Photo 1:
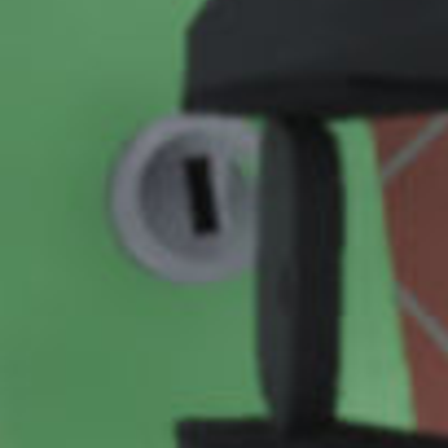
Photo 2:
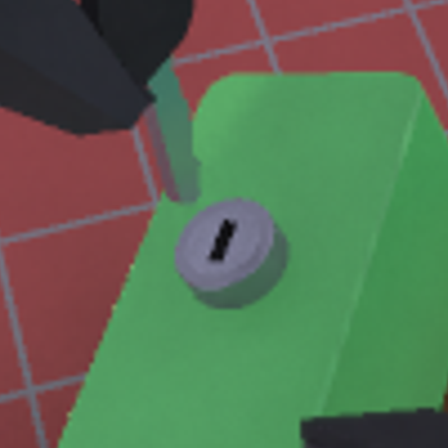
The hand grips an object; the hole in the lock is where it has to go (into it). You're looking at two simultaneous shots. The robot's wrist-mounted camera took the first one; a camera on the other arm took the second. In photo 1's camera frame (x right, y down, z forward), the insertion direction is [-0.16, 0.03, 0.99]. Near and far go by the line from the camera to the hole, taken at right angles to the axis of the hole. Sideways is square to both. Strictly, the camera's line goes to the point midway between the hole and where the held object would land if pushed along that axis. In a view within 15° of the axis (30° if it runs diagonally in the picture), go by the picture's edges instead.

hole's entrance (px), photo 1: (201, 195)
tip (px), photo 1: (240, 192)
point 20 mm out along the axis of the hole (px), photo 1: (247, 181)
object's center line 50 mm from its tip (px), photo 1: (309, 288)
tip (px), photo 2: (190, 197)
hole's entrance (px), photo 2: (222, 241)
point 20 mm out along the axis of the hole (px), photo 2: (176, 175)
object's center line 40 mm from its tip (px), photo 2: (142, 18)
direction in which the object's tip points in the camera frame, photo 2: [0.18, 0.73, 0.66]
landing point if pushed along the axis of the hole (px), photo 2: (219, 237)
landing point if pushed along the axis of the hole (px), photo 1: (211, 200)
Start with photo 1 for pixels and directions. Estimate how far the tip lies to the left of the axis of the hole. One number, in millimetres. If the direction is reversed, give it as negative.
-1.2
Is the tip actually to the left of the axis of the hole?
no
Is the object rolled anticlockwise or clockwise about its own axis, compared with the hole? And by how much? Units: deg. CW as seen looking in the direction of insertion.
clockwise, 8°
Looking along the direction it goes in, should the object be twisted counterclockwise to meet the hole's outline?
Yes.
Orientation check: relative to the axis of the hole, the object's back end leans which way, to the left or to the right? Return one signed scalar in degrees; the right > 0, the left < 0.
-8
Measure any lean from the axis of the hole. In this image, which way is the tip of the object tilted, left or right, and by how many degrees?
Right, 8 degrees
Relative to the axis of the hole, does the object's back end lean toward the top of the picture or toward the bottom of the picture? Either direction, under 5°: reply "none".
down
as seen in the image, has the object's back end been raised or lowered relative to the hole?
it's been lowered.
